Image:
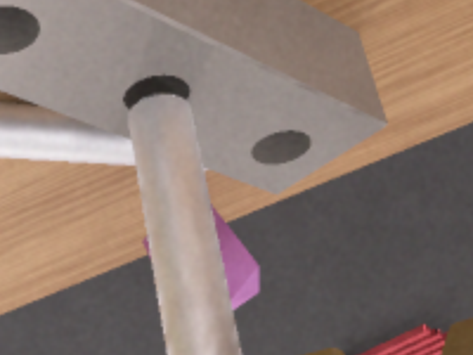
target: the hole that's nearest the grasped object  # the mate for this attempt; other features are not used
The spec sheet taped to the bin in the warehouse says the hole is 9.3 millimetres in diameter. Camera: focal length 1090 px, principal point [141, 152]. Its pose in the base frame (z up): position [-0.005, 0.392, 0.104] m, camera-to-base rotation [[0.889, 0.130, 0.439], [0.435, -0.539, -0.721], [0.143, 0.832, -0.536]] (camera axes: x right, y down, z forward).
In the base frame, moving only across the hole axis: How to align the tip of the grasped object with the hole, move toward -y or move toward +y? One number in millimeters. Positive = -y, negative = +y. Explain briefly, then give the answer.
Move to the right ≈ 0.1 mm, along [0.84, 0.54, 0.00]
Move further from the camera ≈ -2.2 mm, along [0.54, -0.84, 0.00]
y: 0.1 × 0.54 + -2.2 × -0.84 = 1.9 mm
So: -1.9
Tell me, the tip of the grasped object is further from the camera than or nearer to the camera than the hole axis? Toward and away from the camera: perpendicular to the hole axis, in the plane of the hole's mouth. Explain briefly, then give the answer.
Tip at [157, 105], hole at [156, 95]
Gap along the axis ≈ 0.2 mm
Pushed straight in, it lands at [157, 105]
Its miss has a component of 9.4 px further from the camera
Scale that way ≈ 4.17 px/mm
Offset = 9.4 / 4.17 = 2.3 mm
So: further
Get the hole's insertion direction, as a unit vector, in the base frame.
[0.00, 0.00, -1.00]
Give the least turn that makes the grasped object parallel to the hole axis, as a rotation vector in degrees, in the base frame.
[0, 0, 0]
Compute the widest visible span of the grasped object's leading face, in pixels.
44
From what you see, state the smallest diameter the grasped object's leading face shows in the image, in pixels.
25
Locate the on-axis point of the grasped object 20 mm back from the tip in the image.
[181, 232]
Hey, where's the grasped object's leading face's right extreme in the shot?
[179, 101]
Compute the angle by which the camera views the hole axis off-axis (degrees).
55
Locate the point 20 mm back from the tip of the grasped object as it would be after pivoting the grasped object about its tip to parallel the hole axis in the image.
[181, 232]
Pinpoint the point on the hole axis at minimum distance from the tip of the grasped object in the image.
[156, 96]
